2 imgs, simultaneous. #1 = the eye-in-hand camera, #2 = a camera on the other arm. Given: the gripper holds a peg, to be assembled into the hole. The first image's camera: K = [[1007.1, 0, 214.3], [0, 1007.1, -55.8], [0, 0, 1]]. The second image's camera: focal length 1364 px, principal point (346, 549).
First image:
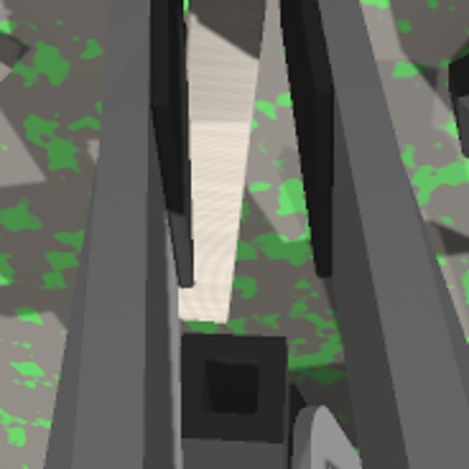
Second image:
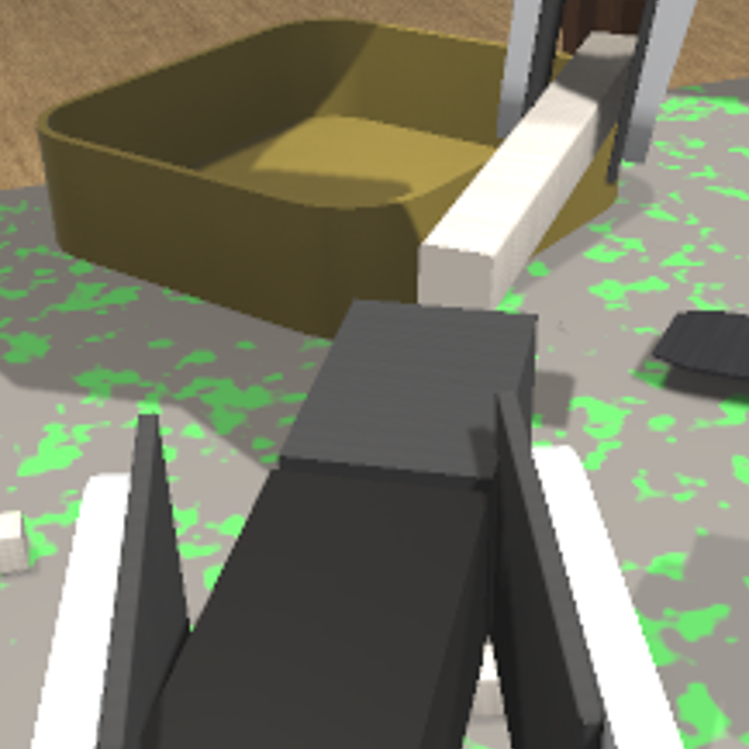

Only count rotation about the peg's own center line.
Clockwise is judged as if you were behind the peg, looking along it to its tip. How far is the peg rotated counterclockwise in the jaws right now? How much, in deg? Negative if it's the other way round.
-5

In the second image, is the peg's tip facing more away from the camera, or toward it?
Toward

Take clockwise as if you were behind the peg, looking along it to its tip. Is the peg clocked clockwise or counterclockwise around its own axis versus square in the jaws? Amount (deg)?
5 deg clockwise

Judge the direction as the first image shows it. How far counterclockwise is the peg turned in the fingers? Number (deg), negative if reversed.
-5
